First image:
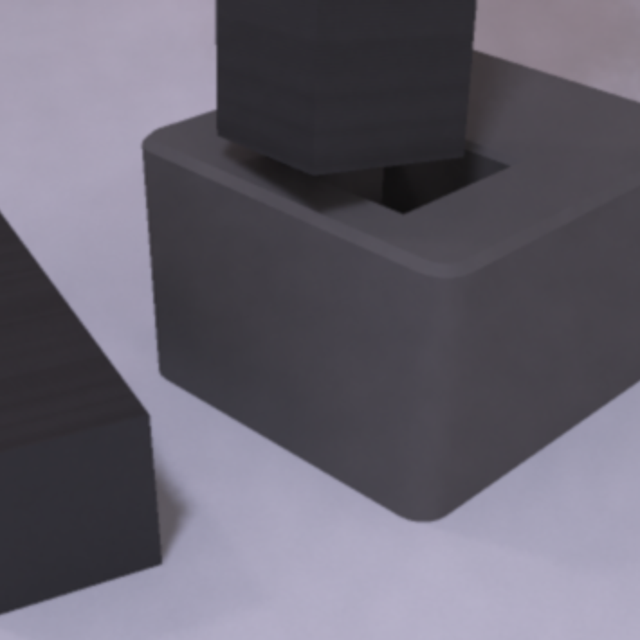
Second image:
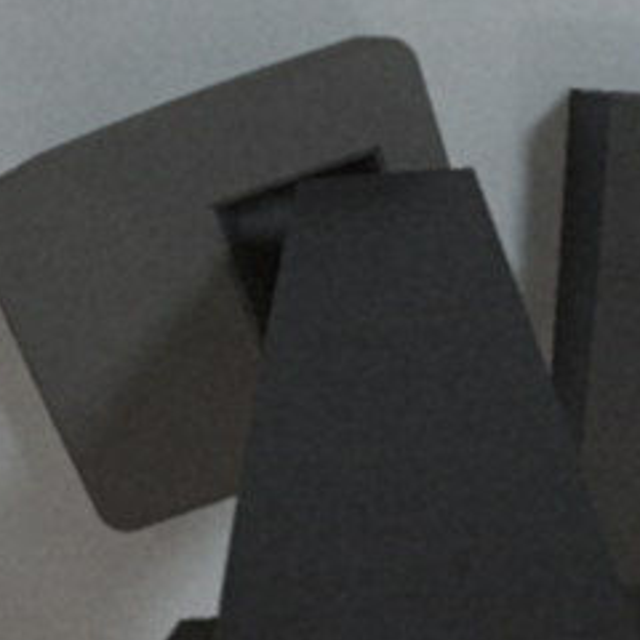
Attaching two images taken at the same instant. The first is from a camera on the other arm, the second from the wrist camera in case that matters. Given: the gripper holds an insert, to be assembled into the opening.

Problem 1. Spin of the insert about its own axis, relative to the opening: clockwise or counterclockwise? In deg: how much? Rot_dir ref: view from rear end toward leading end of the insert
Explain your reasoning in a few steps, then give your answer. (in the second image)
Across its leading end, its midline runs from (307, 260) to (476, 247)
Matched to the opening, that would run from (311, 278) to (474, 230)
So it's rolled about 13° clockwise
Final answer: 13° clockwise

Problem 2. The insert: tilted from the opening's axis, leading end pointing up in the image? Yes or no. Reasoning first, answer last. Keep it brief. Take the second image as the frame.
Leading end at (391, 253)
50 mm back along its center line: (405, 429)
If it were straight, that would be at (451, 365)
The difference has a component of 64.2 px down in the image
At about 9.45 px/mm, that's 64.2 / 9.45 = 6.8 mm
Its rear end leans asin(6.8 / 50) = 8° that way, so its leading end points up in the image
Final answer: yes

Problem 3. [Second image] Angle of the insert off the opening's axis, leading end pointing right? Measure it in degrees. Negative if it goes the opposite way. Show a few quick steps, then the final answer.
Leading end at (391, 253)
50 mm back along its center line: (405, 429)
If it were straight, that would be at (451, 365)
The difference has a component of 45.5 px left
At about 10.03 px/mm, that's 45.5 / 10.03 = 4.5 mm
Its rear end leans asin(4.5 / 50) = 5° that way, so its leading end points right
Final answer: 5

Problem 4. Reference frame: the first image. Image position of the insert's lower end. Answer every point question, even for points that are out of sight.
(338, 146)

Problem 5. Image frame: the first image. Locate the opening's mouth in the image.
(393, 158)

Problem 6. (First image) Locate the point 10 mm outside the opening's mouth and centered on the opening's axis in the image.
(397, 89)

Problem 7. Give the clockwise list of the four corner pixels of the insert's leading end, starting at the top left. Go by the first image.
(216, 135), (360, 121), (463, 157), (312, 175)

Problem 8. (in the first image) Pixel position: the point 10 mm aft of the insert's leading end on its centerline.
(341, 70)

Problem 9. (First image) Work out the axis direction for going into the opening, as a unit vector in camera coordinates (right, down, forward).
[-0.04, 0.78, 0.63]

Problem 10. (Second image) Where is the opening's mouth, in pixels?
(321, 258)

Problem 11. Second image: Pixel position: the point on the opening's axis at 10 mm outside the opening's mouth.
(324, 274)

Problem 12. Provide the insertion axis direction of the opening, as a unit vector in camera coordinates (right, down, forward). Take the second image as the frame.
[-0.15, -0.43, 0.89]

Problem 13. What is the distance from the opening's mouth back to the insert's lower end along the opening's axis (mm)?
3.9

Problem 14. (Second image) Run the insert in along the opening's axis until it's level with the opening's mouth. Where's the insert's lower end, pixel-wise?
(388, 248)

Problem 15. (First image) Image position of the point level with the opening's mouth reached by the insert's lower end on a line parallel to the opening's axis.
(337, 173)
